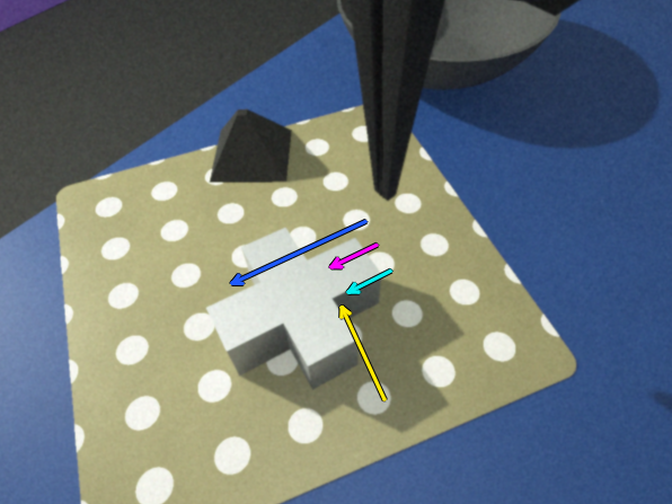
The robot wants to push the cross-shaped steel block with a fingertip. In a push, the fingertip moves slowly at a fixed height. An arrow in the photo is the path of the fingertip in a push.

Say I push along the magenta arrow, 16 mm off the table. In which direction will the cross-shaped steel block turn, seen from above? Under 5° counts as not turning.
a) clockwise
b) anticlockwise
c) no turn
b
